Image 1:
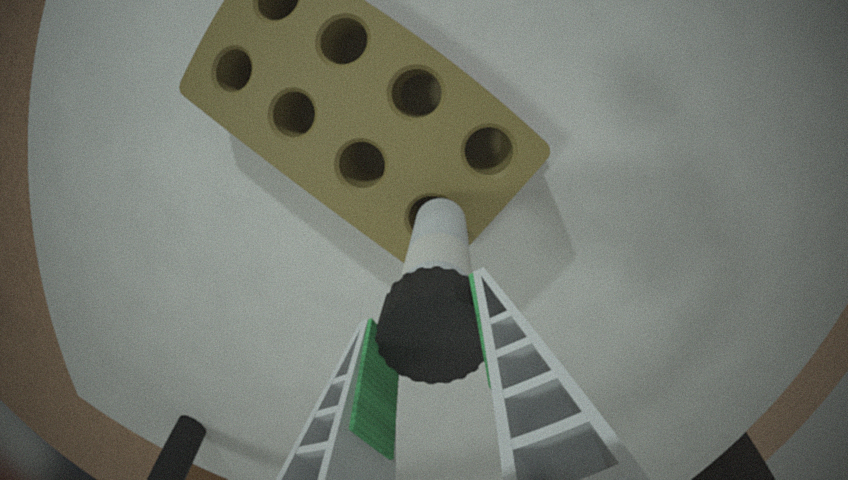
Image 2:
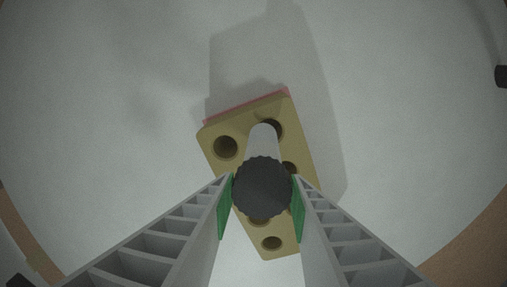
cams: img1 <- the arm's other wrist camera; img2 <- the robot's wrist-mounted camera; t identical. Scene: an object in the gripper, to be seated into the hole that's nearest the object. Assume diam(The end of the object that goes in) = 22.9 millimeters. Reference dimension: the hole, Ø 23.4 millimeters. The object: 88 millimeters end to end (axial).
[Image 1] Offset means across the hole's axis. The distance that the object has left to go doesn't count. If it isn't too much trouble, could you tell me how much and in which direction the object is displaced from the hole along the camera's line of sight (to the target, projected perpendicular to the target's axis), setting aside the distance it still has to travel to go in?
3.4 mm toward the camera
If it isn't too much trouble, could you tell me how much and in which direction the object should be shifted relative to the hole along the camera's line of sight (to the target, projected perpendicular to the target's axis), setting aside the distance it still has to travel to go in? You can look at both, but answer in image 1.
3.4 mm away from the camera
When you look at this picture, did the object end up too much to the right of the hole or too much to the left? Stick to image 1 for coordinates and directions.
right
